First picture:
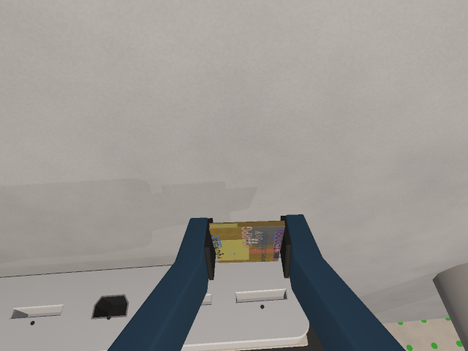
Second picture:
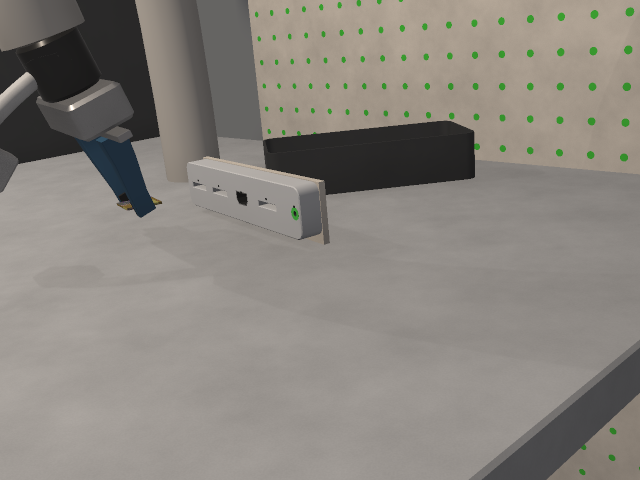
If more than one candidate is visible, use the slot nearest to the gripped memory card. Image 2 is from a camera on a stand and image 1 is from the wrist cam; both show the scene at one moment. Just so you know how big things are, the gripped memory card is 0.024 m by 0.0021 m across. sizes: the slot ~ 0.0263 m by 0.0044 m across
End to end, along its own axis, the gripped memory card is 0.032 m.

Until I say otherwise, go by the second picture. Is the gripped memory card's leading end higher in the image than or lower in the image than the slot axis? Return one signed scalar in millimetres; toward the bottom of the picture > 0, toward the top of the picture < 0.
3.7
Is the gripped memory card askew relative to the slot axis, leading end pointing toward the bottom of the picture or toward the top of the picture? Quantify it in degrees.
down, 1°
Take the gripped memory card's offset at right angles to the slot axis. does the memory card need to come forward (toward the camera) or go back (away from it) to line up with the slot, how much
back, 5.3 mm
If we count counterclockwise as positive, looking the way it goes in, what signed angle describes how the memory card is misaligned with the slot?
-3°
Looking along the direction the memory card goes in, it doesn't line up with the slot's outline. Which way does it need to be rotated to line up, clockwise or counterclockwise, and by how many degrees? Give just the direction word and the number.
counterclockwise 3
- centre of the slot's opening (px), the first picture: [261, 295]
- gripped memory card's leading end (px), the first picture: [248, 259]
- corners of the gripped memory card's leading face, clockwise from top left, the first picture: [218, 258], [277, 256], [277, 261], [218, 263]
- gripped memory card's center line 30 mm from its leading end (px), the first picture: [246, 227]
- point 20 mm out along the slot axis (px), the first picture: [262, 283]
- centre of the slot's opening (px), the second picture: [199, 186]
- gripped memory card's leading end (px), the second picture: [156, 199]
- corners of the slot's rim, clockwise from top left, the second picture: [192, 182], [205, 185], [206, 190], [193, 186]
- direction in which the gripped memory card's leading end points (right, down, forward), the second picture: [0.81, -0.22, 0.55]
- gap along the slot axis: 45.1 mm
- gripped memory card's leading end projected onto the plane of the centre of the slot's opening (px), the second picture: [202, 189]
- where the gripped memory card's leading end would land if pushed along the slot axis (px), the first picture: [249, 291]
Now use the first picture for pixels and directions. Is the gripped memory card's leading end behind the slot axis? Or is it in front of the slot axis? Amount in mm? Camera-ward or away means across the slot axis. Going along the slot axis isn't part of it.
behind, 1.7 mm
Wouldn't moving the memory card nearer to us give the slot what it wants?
Yes
